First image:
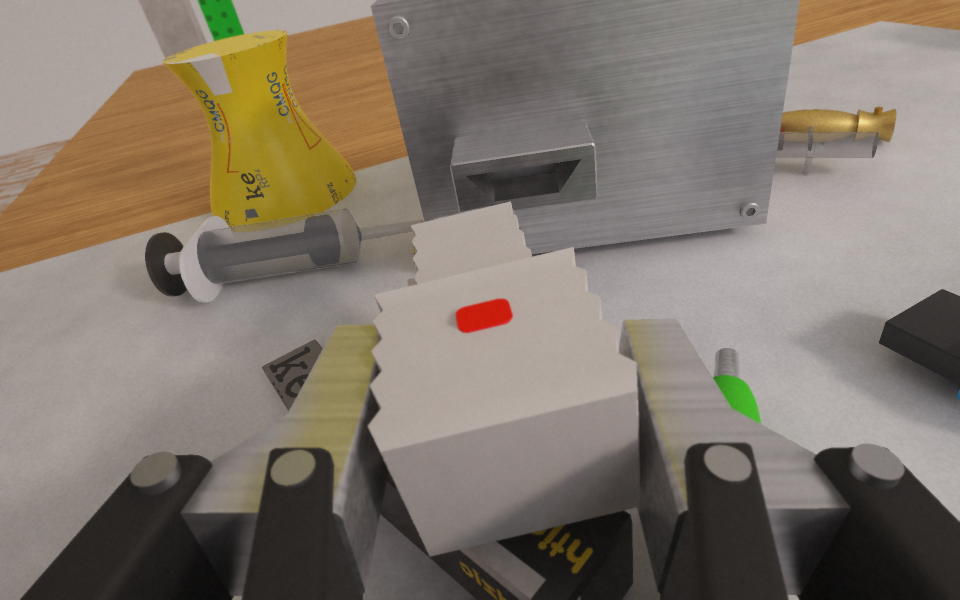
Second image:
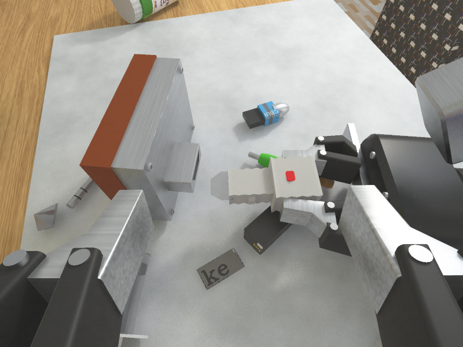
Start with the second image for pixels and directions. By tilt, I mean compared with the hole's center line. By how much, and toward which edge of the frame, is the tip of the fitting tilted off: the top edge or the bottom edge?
7° toward the bottom edge
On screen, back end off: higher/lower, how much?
Higher, 7°
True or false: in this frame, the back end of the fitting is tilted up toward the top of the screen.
True
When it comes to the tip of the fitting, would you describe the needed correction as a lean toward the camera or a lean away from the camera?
Away
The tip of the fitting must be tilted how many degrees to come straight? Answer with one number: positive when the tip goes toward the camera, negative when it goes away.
-5°
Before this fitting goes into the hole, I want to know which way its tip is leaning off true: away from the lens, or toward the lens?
Toward the lens
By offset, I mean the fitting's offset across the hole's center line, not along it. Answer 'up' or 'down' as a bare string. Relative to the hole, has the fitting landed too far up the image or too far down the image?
down
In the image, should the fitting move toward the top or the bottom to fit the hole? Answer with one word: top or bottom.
top
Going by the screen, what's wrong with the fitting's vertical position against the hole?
It's low
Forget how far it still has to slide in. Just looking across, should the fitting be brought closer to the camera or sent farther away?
farther away
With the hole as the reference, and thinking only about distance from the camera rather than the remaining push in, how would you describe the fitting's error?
Closer to the camera than the target
